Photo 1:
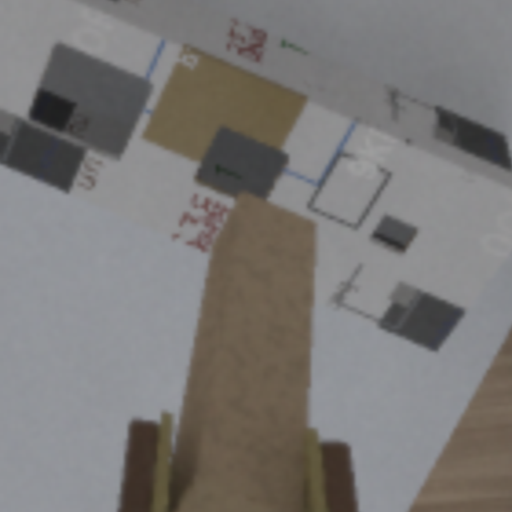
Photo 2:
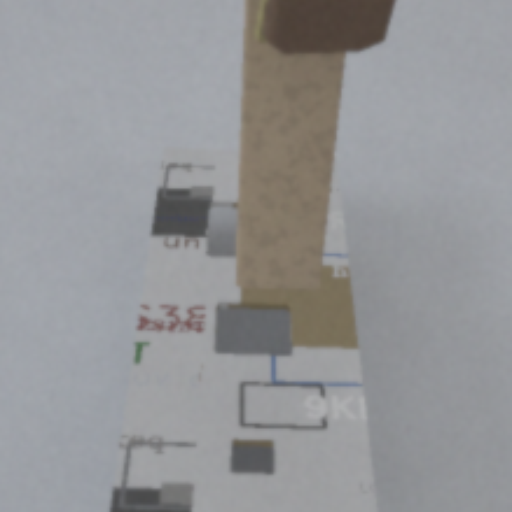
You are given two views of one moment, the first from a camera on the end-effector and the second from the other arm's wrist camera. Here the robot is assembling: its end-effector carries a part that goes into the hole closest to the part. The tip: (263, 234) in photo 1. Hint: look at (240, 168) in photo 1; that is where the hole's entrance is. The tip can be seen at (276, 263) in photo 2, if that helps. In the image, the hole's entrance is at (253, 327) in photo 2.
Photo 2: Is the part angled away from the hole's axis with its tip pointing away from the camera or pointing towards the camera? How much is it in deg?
0 degrees

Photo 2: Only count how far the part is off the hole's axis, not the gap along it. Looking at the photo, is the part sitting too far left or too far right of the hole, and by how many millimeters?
Too far right, 3.4 mm

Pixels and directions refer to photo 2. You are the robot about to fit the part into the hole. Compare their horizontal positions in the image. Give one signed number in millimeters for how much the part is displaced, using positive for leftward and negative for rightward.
-3.4 mm

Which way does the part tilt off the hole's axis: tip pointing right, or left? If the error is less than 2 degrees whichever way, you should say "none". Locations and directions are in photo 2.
none

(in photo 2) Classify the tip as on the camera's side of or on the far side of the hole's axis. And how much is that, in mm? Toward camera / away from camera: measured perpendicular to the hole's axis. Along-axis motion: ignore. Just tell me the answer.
camera's side, 4.9 mm

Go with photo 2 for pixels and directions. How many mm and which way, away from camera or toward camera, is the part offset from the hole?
4.9 mm toward the camera.
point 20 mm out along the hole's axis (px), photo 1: (229, 238)
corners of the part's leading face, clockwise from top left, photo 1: (241, 188), (318, 221), (285, 278), (210, 247)
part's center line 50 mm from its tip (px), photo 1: (232, 494)
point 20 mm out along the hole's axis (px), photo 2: (258, 243)
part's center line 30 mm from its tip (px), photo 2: (287, 107)
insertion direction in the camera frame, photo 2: [-0.03, 0.76, 0.65]
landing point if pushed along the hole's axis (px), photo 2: (271, 346)
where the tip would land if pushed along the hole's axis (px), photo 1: (271, 167)
